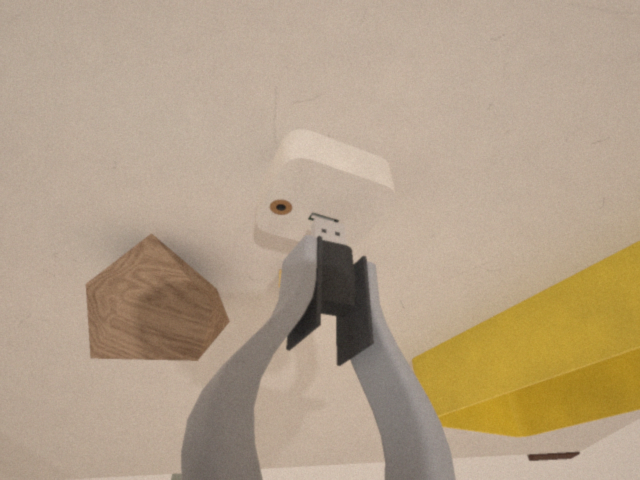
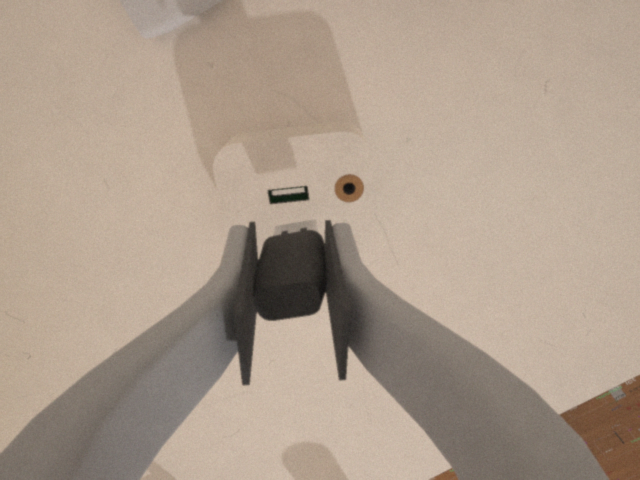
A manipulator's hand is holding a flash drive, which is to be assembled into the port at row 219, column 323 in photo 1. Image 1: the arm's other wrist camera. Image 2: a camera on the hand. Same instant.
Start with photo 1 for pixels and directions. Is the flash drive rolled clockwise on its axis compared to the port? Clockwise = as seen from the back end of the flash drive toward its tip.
no
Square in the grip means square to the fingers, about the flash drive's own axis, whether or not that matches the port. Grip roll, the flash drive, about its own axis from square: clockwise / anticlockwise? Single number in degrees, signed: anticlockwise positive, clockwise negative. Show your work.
Across its tip, its midline runs from [312, 220] to [342, 227]
Square in the fingers, that would run from [314, 218] to [341, 229]
So it's rolled about 11° anticlockwise
So: 11
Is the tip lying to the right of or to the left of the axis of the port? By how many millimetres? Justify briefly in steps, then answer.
Tip at [327, 224], port at [323, 219]
Gap along the axis ≈ 9.0 mm
Pushed straight in, it lands at [327, 206]
Its miss has a component of 4.0 px to the right
Scale that way ≈ 2.52 px/mm
Offset = 4.0 / 2.52 = 1.6 mm
So: 1.6 mm right
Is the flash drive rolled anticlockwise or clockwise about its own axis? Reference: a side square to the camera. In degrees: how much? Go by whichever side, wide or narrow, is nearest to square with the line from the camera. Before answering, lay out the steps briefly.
Across its tip, its midline runs from [312, 220] to [342, 227]
Square to the camera, that would run from [311, 225] to [343, 223]
So it's rolled about 24° clockwise
So: 24 degrees clockwise
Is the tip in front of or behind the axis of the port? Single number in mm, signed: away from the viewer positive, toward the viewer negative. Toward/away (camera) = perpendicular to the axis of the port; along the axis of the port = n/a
-7.5
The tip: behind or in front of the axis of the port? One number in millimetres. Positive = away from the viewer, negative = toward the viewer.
-7.5
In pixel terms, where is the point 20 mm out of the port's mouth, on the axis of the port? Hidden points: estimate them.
[325, 260]
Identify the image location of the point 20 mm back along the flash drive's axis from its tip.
[330, 268]
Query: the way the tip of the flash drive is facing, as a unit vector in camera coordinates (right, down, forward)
[-0.03, -0.78, 0.62]
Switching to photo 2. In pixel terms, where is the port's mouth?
[288, 195]
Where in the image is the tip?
[297, 229]
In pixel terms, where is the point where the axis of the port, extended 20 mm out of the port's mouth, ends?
[282, 221]
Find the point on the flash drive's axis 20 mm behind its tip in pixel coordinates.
[292, 264]
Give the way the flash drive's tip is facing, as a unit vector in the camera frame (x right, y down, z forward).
[0.00, -0.45, 0.89]
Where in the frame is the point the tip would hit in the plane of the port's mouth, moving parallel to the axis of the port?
[298, 217]
